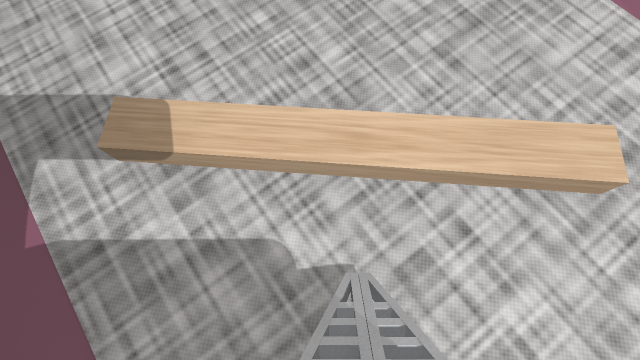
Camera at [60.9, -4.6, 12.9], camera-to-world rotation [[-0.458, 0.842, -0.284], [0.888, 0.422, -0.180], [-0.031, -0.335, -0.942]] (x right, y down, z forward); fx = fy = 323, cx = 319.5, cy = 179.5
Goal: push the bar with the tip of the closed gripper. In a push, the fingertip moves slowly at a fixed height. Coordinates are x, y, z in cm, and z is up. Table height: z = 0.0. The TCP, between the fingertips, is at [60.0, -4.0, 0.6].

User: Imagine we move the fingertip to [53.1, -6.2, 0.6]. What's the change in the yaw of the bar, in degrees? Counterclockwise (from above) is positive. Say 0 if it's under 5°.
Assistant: 17

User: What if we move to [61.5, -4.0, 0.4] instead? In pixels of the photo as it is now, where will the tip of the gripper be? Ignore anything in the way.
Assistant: [338, 319]
